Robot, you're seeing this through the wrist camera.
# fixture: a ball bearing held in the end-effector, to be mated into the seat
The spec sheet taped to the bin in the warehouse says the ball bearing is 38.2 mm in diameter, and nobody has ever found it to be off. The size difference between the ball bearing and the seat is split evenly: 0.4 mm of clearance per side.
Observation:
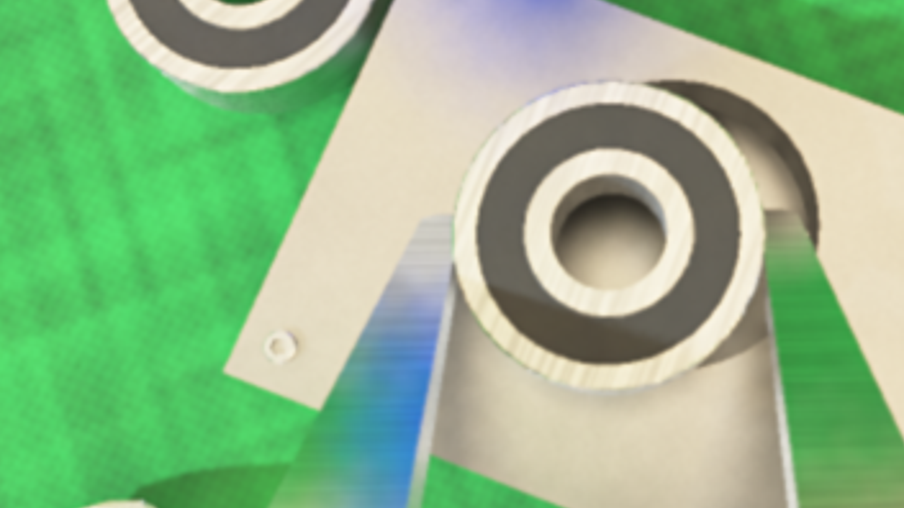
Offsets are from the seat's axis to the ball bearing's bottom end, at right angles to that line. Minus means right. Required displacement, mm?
-8.2 mm
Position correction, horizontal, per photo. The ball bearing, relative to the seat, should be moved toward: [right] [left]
Right
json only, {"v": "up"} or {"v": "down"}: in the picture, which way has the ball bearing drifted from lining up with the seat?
{"v": "down"}
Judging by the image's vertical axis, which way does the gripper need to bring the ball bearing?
Up
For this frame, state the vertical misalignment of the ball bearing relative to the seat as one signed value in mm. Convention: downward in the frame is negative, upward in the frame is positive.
-3.6 mm
